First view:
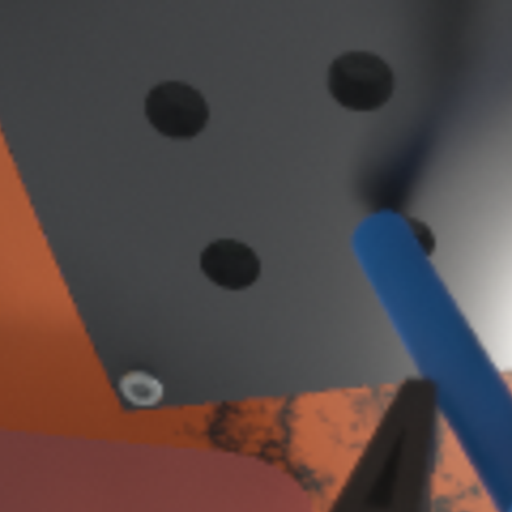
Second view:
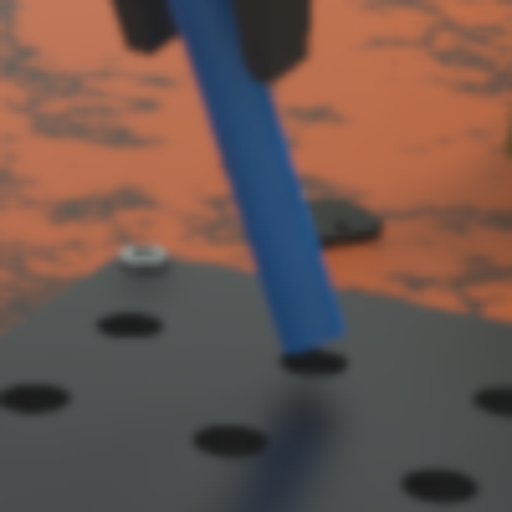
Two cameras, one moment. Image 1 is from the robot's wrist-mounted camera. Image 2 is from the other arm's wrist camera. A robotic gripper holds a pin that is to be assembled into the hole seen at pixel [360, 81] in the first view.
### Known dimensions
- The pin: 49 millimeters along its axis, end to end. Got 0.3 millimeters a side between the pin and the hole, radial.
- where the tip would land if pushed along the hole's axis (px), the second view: [313, 377]
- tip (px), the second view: [314, 341]
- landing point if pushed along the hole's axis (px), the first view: [384, 217]
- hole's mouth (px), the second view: [230, 440]
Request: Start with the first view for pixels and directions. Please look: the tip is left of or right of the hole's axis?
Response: right
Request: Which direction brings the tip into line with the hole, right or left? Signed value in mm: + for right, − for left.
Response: -6
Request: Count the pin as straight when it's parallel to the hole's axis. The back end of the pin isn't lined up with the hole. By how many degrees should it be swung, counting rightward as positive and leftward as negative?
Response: -23°
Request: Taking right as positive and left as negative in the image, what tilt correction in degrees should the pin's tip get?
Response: 23°
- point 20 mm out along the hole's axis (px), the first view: [337, 173]
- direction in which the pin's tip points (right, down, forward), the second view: [0.30, 0.88, 0.36]
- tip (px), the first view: [380, 237]
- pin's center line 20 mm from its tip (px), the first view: [435, 333]
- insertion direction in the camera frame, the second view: [-0.05, 0.82, 0.56]
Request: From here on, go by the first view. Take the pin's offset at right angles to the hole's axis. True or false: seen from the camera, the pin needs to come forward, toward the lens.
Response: True
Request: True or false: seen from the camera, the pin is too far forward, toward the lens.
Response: False
